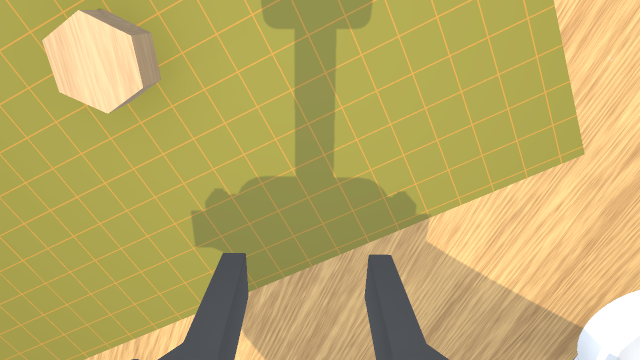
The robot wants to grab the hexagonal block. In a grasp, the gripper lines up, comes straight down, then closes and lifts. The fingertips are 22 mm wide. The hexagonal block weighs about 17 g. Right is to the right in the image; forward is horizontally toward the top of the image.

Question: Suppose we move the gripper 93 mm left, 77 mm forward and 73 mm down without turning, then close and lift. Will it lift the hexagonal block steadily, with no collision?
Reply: Yes

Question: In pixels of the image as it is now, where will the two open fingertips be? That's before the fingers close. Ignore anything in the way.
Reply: (67, 54) and (166, 57)

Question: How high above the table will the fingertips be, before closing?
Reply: 3 mm

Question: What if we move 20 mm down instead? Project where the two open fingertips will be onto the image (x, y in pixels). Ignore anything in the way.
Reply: (254, 247) and (360, 248)

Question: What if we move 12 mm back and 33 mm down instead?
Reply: (259, 252) and (356, 253)

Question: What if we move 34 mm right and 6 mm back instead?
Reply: (333, 286) and (448, 287)

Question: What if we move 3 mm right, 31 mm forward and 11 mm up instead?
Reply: (242, 222) and (382, 224)

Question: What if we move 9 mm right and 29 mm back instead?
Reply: (273, 330) and (383, 330)

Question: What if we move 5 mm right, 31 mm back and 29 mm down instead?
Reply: (270, 288) and (365, 289)

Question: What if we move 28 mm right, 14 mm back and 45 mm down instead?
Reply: (315, 241) and (406, 242)
